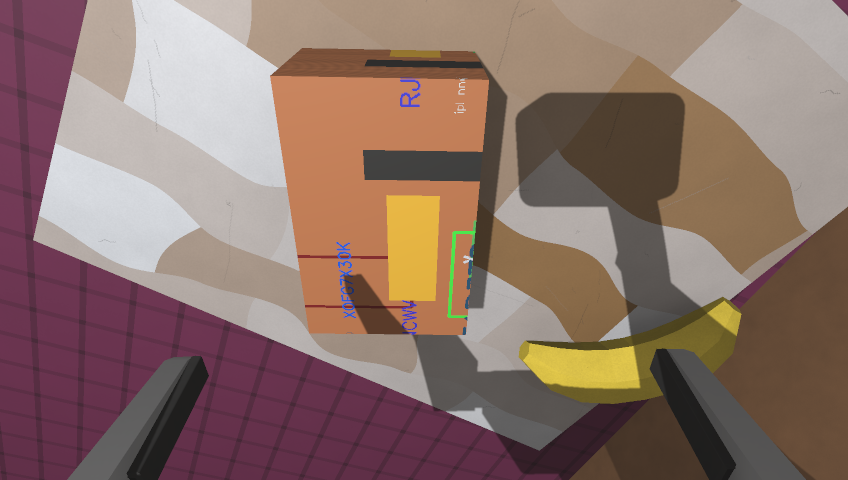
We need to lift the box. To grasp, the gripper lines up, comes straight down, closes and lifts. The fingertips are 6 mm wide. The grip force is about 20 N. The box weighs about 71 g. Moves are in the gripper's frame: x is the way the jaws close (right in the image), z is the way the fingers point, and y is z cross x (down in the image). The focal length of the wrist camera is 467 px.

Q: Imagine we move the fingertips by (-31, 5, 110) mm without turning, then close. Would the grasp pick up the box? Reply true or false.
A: false

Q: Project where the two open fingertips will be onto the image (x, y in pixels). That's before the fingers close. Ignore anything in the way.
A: (238, 167) and (455, 163)

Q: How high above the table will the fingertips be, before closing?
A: 11 mm

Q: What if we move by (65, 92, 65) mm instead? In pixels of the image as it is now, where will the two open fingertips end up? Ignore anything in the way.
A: (479, 398) and (688, 394)

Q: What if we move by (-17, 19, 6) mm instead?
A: (164, 406) and (545, 400)

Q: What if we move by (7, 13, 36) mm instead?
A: (293, 298) and (610, 292)

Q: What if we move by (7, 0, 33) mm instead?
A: (282, 266) and (624, 260)

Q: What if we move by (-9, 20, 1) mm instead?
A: (190, 426) and (586, 420)
